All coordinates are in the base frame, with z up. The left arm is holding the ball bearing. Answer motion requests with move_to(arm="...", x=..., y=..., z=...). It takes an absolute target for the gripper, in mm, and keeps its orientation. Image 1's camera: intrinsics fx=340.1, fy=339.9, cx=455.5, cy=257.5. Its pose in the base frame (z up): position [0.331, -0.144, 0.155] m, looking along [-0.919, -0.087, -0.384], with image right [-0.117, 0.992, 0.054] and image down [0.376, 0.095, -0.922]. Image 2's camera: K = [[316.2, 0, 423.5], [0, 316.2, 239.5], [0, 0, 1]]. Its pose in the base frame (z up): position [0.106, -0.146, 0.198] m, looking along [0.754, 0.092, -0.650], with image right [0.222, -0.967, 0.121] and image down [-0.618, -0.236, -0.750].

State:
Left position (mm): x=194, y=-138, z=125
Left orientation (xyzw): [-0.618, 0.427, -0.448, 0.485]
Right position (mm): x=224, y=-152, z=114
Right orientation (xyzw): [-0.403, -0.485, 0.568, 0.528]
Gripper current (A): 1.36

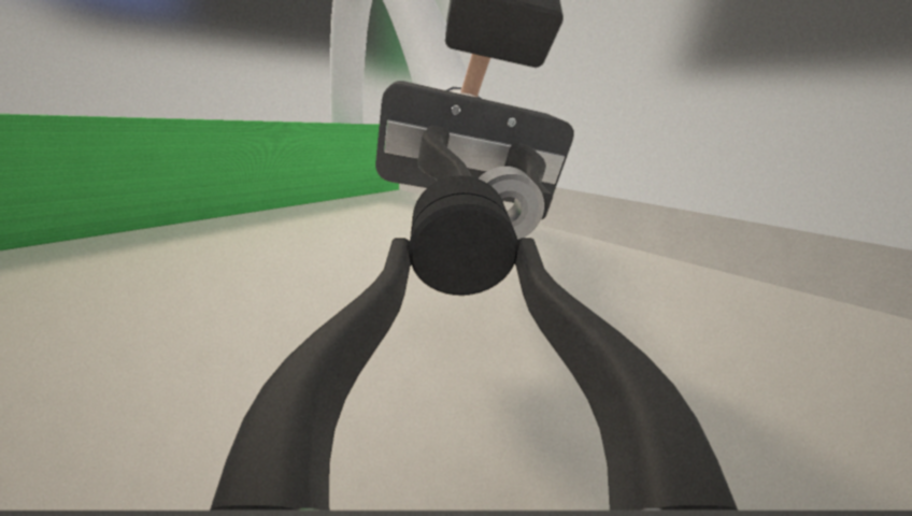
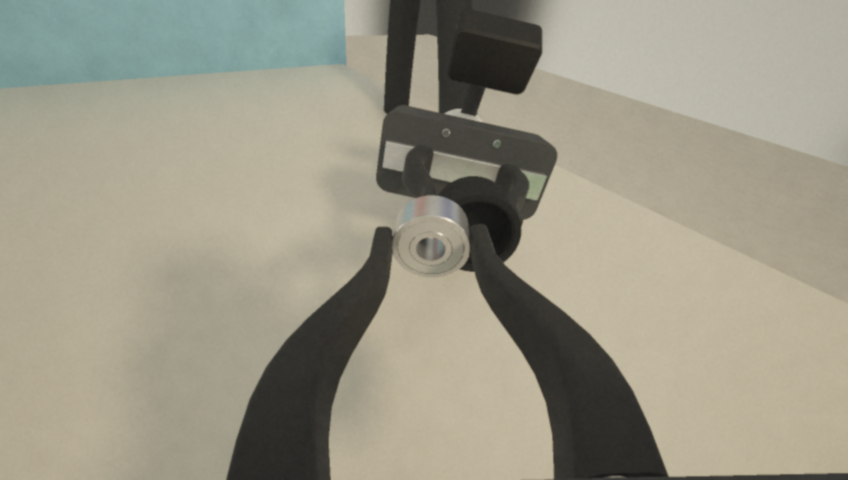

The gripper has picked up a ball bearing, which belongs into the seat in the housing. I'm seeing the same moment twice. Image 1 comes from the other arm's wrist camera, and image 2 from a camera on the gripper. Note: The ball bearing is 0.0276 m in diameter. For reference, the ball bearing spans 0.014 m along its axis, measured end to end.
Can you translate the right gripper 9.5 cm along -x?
move_to(arm="right", x=129, y=-152, z=114)
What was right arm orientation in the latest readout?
[-0.403, -0.485, 0.568, 0.528]
